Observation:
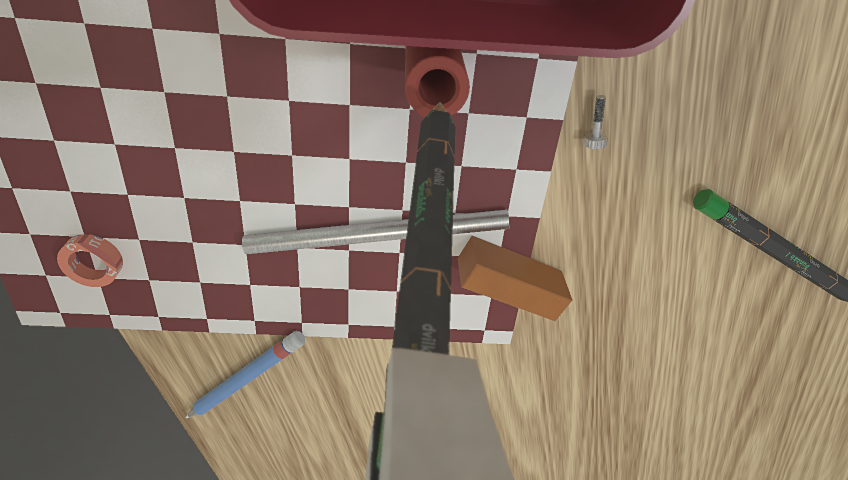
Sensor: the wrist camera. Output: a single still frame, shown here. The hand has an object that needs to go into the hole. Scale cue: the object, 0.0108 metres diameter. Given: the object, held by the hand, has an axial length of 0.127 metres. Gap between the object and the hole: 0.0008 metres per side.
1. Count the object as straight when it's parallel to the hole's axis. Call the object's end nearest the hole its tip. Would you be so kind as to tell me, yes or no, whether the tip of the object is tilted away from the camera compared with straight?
No

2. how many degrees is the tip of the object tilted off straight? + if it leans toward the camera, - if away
+4°

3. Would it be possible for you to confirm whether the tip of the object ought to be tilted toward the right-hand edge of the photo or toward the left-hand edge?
It ought to be tilted toward the left-hand edge.

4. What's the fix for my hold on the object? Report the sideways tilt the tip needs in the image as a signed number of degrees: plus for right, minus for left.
-5°

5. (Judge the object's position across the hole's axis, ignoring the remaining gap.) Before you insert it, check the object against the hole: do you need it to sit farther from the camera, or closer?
Closer

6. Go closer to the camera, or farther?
Closer.
